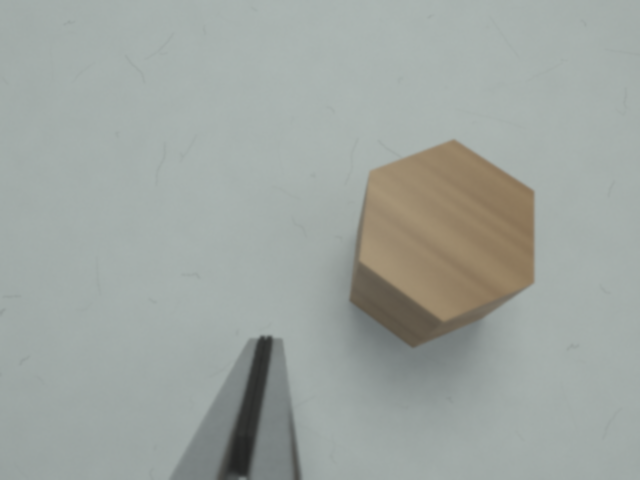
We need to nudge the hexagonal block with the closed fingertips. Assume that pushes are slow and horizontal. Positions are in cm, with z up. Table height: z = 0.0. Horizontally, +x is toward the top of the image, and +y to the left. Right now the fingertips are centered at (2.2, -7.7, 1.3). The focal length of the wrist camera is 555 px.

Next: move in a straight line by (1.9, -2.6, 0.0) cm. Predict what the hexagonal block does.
It slides, and turns clockwise by about 10° (seen from above).

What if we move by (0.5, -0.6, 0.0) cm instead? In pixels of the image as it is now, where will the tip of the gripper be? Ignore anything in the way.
(296, 326)

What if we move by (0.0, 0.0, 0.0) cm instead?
(267, 351)
